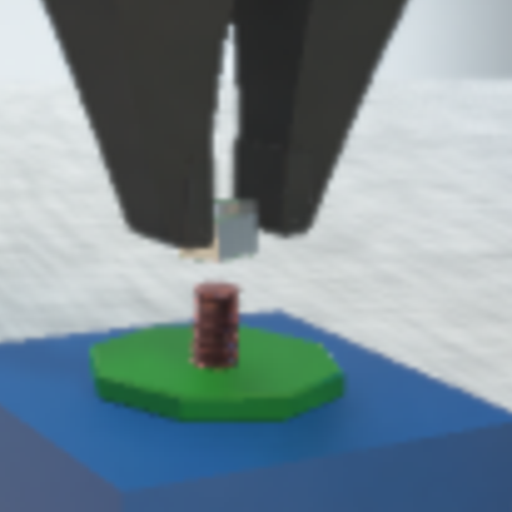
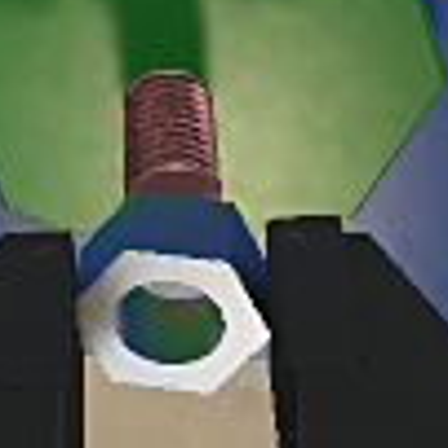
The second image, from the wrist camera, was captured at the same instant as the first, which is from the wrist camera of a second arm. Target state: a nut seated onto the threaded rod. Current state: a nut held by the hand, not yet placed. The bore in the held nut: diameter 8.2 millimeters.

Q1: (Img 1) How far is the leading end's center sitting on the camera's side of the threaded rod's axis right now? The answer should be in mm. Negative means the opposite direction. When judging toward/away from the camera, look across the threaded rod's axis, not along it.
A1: 0
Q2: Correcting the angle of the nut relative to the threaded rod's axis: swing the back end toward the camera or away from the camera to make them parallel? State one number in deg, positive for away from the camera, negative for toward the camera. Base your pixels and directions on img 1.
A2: 4.1
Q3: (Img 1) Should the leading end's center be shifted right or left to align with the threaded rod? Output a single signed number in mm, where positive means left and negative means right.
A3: 0
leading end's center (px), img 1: (218, 249)
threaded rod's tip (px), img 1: (217, 286)
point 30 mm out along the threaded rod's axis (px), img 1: (224, 105)
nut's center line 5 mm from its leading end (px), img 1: (216, 220)
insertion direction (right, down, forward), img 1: [-0.03, 0.97, 0.25]
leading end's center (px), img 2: (176, 258)
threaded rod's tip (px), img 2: (173, 204)
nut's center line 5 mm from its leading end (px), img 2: (171, 305)
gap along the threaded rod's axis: 6 mm
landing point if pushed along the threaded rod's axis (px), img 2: (173, 204)
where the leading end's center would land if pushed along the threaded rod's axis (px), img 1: (217, 286)
